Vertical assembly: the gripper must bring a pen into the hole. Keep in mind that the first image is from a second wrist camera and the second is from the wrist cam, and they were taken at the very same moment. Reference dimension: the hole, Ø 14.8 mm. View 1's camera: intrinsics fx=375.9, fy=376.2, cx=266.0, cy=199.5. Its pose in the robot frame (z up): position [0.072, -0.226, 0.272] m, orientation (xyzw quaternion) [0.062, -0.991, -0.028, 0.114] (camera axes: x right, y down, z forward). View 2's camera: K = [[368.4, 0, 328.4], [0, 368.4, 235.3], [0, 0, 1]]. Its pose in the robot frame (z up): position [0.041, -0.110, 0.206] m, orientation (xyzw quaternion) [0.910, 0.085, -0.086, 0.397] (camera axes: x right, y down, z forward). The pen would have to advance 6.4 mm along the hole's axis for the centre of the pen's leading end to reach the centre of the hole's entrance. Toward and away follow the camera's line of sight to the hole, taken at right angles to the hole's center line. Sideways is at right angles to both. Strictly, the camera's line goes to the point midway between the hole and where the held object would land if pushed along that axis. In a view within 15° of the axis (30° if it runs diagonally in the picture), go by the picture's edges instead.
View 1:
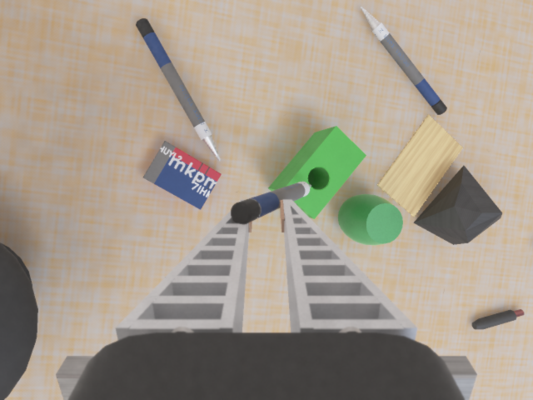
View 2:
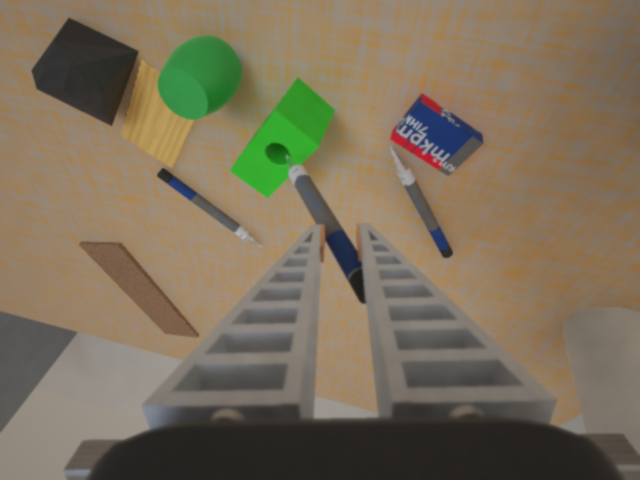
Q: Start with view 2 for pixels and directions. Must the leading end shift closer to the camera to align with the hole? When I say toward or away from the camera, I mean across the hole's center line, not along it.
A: No
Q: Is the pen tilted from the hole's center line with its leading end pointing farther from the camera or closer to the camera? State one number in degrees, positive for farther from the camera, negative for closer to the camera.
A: +23
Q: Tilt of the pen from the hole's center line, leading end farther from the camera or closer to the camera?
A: Farther
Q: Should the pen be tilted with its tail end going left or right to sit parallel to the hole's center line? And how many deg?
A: Left, 26 deg
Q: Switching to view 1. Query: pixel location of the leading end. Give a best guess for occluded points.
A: [310, 185]
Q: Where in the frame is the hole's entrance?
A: [318, 178]
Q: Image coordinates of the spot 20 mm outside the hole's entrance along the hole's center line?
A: [330, 178]
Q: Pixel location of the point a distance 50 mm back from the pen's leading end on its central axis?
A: [285, 195]
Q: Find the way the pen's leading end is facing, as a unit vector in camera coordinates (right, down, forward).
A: [0.36, -0.14, 0.92]
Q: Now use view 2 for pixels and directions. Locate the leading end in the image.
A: [286, 155]
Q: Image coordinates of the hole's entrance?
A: [277, 154]
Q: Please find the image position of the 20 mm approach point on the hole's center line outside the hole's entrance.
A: [265, 176]
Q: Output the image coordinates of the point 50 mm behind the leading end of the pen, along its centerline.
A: [317, 207]
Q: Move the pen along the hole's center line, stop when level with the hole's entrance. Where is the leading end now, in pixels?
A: [290, 149]
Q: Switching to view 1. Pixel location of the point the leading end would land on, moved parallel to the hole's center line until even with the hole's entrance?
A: [307, 185]
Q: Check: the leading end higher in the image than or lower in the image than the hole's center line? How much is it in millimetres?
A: Lower, 5 mm
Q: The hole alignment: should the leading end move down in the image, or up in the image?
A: Up
